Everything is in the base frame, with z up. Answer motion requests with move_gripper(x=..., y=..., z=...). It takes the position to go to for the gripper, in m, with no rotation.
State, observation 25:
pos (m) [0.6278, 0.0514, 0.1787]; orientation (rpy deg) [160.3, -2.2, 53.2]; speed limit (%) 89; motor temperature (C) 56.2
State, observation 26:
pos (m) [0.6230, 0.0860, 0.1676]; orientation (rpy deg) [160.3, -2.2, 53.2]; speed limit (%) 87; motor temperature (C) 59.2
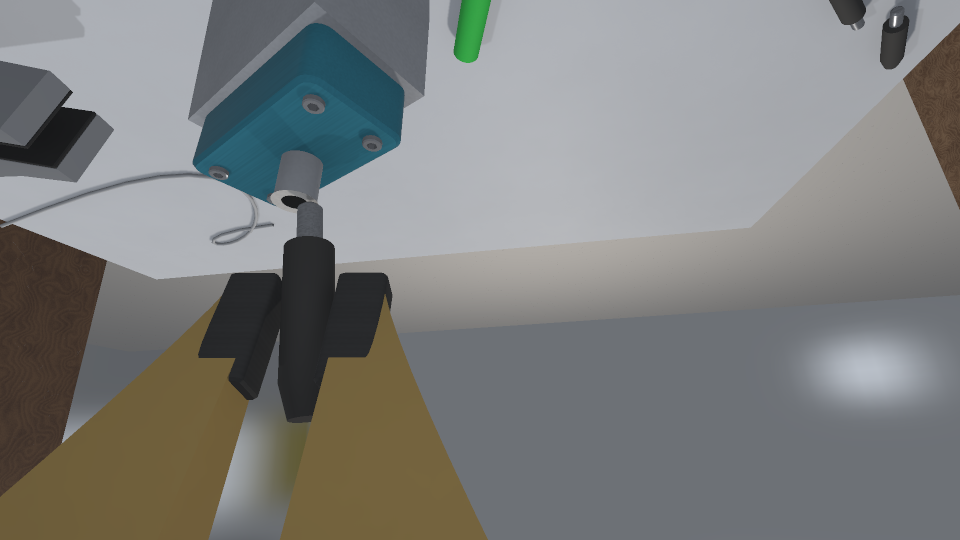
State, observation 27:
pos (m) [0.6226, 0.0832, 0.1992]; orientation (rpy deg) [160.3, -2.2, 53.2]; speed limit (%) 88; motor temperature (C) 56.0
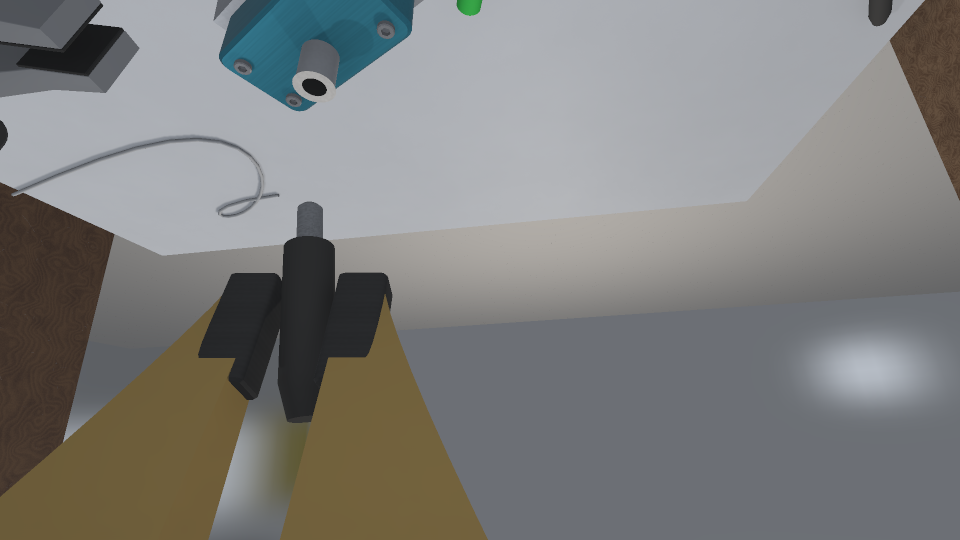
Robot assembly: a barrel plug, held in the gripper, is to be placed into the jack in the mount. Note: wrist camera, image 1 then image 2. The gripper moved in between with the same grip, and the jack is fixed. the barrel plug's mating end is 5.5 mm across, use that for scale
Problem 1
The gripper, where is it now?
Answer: [0.6226, 0.0832, 0.1992]

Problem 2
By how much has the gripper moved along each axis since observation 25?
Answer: [-0.0052, 0.0318, 0.0205]
